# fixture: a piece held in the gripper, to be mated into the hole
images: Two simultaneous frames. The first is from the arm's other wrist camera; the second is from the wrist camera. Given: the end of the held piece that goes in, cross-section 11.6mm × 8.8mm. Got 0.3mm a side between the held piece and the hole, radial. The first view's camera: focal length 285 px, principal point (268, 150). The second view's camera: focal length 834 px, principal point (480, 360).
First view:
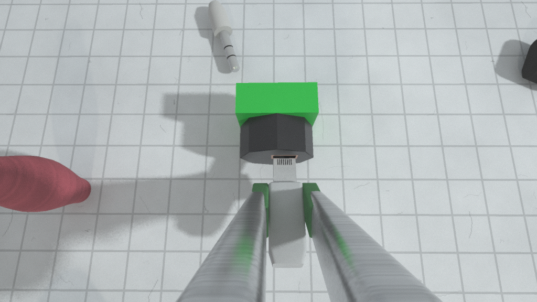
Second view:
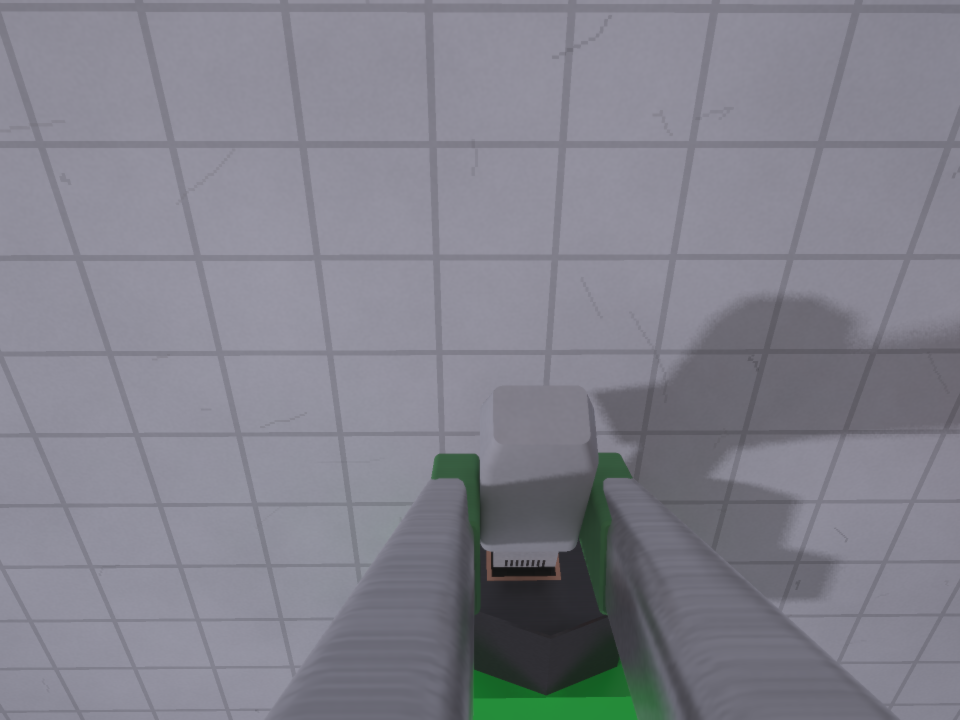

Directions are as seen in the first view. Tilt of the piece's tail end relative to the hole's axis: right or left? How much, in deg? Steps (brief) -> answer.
Leading end at (284, 161)
50 mm back along its center line: (287, 258)
If it were straight, that would be at (285, 260)
The difference has a component of 1.7 px right
At about 2.14 px/mm, that's 1.7 / 2.14 = 0.8 mm
Its tail end leans asin(0.8 / 50) = 1° that way, so its leading end points left
So: 1 deg right
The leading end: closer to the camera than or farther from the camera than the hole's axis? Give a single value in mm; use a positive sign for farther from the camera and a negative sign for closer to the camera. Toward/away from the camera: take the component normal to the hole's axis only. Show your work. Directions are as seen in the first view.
The first view: leading end at (284, 161), hole at (284, 156)
The second view: leading end at (523, 550), hole at (522, 561)
Let g be the gap along the axis, d the offset away from the first view's camera, and s the offset to the right in the first view
s ≈ -0.2 mm
In the first view it looks 2.5 mm out along the axis: 0.98 g + 0.21 d = 2.5
In the second view it looks 2.1 mm out along the axis: 0.63 g + 0.77 d - 0.1 s = 2.1
Solving: g = 2.4 mm, d = 0.7 mm
So: 0.7
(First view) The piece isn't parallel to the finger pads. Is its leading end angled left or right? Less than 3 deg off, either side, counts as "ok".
ok
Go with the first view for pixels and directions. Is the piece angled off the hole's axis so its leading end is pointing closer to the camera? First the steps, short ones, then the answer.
If it were straight, the piece would be seen about 79° from end-on
It's seen about 59° from end-on
Its tail end leans 79 - 59 = 20° closer to the camera, so its leading end points farther from the camera
So: No
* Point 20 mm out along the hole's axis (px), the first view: (285, 194)
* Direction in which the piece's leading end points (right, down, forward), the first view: [0.00, -0.84, 0.55]
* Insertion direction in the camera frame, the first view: [0.00, -0.97, 0.23]
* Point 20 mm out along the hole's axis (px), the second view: (525, 488)
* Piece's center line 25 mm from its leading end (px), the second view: (530, 496)
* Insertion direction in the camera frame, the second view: [0.00, 0.80, 0.61]
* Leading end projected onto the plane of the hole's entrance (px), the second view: (523, 558)
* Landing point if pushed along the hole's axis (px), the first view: (284, 157)
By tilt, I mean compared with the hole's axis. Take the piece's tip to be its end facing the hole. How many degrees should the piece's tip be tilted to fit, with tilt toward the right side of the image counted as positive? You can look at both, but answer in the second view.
2°
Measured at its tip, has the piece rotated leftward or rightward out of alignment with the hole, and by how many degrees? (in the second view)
Leftward, 2°
